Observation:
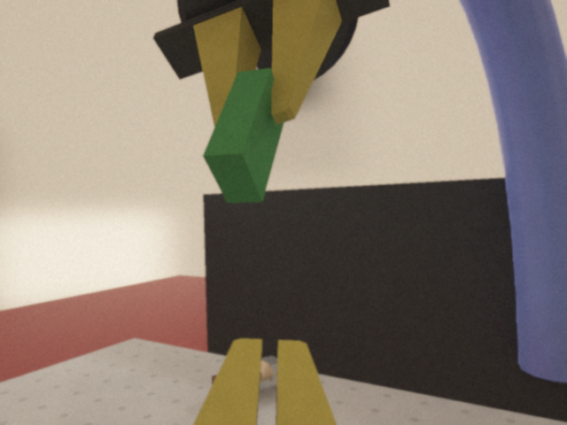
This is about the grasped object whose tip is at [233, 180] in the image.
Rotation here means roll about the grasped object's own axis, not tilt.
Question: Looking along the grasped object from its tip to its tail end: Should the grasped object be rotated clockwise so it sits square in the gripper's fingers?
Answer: No
